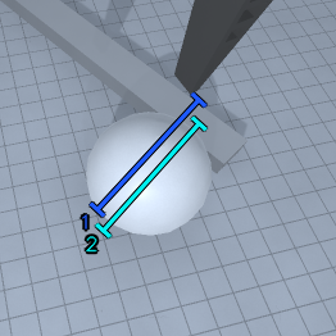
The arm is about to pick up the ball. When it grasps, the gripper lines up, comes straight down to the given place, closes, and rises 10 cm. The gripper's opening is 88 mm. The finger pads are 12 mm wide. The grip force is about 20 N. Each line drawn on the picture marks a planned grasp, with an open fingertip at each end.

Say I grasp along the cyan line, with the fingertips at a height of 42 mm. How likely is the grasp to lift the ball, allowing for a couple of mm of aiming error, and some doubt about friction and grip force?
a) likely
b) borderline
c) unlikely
a
